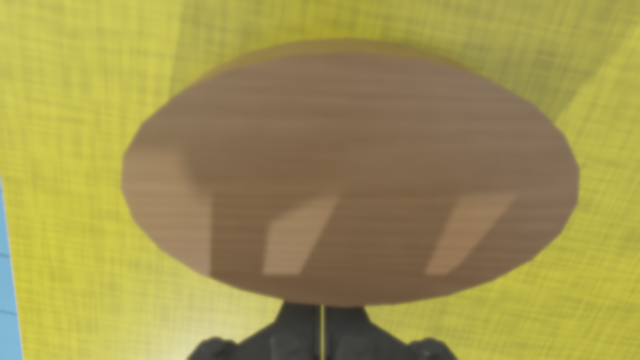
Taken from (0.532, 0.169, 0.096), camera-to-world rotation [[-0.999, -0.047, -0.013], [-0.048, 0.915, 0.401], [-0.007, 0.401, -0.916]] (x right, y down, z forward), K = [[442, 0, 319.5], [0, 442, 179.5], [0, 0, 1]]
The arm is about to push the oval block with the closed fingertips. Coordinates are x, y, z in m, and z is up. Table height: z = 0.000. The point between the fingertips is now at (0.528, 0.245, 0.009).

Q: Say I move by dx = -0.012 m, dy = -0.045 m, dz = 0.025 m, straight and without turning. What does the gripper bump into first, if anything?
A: The oval block

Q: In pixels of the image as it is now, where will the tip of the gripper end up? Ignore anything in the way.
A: (413, 209)

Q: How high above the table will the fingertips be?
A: 0.034 m

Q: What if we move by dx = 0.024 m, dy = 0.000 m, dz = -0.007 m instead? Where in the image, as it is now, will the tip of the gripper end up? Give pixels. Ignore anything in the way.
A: (231, 296)
